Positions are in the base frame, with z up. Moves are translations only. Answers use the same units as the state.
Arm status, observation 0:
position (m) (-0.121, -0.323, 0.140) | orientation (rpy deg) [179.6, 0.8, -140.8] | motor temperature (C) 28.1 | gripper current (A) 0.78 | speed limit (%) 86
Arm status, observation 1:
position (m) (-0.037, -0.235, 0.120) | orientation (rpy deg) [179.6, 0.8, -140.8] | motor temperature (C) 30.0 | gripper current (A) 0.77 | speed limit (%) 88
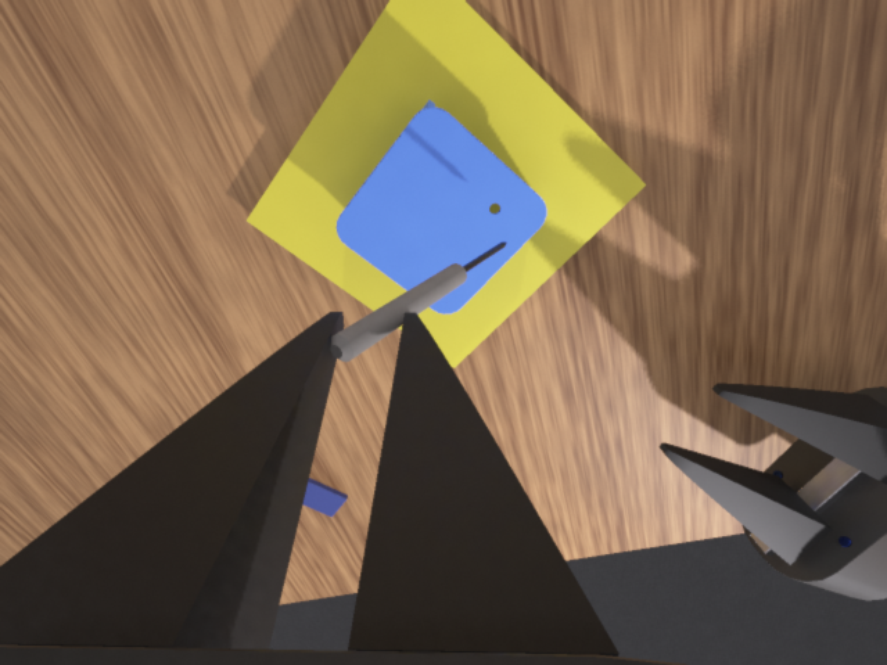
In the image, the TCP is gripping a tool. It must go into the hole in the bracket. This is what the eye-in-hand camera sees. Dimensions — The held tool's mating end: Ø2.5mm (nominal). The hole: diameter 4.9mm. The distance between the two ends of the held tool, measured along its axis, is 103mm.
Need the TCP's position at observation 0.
(-0.121, -0.323, 0.140)

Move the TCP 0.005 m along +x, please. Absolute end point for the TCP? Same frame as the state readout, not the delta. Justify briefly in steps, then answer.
Now at (-0.037, -0.235, 0.120)
Move by (0.005, 0.000, 0.000)
x: -0.037 + 0.005 = -0.032
y: -0.235 + 0.000 = -0.235
z: 0.120 + 0.000 = 0.120
=> (-0.032, -0.235, 0.120)
